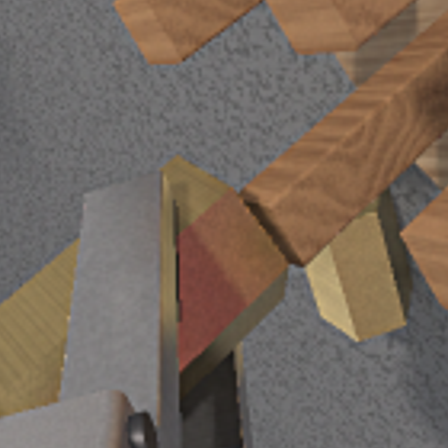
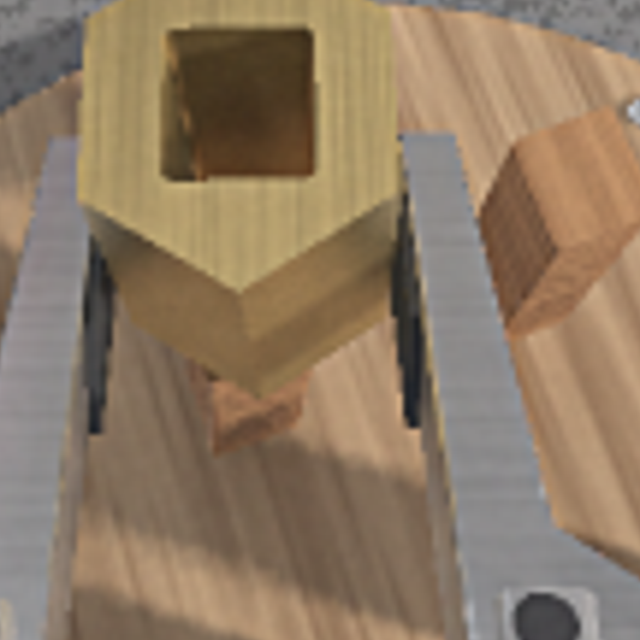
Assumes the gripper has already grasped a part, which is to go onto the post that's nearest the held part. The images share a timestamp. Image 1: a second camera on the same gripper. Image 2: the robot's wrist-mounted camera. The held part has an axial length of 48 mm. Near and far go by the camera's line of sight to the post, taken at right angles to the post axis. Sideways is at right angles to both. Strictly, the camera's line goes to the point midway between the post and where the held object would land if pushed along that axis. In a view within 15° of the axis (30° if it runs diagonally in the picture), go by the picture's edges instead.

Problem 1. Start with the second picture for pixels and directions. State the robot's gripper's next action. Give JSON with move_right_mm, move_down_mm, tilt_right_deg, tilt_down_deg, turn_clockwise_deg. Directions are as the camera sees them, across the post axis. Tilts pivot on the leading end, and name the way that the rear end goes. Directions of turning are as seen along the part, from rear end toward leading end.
{"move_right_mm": -1.4, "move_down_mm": 5.2, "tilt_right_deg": 3, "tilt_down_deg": 2, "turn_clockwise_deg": -19}
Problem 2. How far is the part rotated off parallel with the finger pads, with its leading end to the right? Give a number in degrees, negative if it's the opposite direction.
2.1
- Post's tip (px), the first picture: (266, 231)
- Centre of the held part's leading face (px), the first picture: (231, 225)
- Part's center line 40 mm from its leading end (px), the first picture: (49, 392)
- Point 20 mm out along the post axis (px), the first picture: (180, 310)
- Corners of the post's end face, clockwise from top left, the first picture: (229, 197), (268, 205), (306, 268), (264, 256)
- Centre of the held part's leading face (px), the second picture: (259, 246)
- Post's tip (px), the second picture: (245, 303)
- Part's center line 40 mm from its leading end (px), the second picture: (242, 130)
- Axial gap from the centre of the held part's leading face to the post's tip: 3 mm
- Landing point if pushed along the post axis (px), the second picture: (258, 252)
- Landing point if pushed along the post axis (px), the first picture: (244, 214)
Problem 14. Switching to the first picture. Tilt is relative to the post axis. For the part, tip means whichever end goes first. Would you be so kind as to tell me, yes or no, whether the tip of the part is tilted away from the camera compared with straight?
No
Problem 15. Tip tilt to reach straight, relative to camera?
3.1° away from the camera.
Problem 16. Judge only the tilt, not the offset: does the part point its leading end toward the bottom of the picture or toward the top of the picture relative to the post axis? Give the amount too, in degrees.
Up, 0.9 degrees
